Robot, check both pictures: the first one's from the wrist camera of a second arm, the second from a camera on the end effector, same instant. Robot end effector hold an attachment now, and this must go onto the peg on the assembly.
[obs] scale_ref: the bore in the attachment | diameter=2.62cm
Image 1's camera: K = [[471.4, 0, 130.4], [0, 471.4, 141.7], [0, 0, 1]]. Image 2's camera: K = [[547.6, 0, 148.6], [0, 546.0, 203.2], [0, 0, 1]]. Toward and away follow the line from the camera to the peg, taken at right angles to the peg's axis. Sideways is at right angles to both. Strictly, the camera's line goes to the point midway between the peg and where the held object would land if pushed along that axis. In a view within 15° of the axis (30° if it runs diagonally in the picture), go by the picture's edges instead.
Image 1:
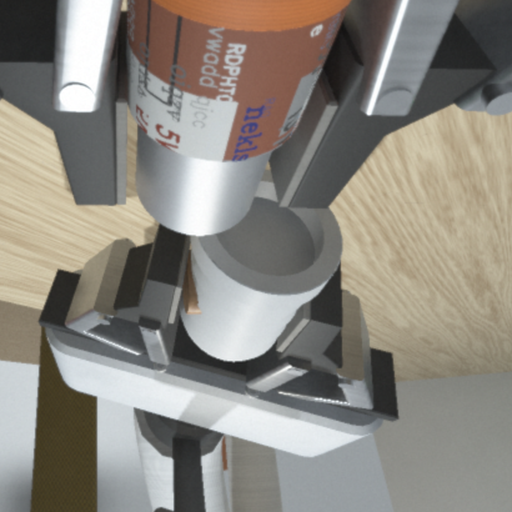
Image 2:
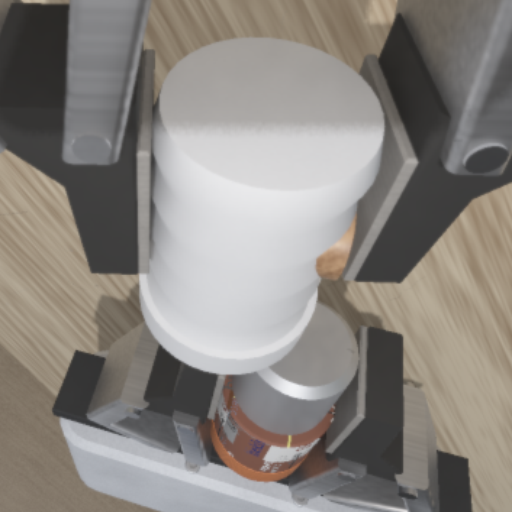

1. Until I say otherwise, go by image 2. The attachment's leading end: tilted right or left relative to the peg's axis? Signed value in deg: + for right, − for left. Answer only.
-1

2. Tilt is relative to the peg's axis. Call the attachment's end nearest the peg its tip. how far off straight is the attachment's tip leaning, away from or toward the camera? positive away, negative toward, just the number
+2°

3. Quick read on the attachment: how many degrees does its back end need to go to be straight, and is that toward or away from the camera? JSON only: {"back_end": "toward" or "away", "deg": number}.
{"back_end": "away", "deg": 2}

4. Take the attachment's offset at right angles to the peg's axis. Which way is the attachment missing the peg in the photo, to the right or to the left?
It's missing it to the left.

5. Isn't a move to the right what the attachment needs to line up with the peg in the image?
Yes
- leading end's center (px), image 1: [267, 224]
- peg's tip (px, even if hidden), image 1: [193, 188]
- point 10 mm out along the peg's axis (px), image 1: [188, 212]
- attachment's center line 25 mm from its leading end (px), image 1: [245, 273]
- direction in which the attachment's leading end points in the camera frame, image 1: [0.03, -0.67, -0.74]
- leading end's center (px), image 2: [223, 293]
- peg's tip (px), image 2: [302, 339]
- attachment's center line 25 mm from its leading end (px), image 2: [240, 223]
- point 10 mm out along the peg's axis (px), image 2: [313, 318]
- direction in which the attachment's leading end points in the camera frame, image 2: [-0.01, 0.61, 0.79]
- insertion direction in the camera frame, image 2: [-0.01, 0.64, 0.77]
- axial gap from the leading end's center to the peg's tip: 13.0 mm
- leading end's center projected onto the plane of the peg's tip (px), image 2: [216, 322]
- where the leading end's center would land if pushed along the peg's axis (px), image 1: [282, 193]

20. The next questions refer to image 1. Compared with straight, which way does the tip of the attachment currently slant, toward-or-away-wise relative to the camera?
Away from the camera

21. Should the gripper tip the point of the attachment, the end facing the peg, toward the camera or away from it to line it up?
Toward the camera

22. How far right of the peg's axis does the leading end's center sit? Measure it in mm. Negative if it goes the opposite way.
18.2
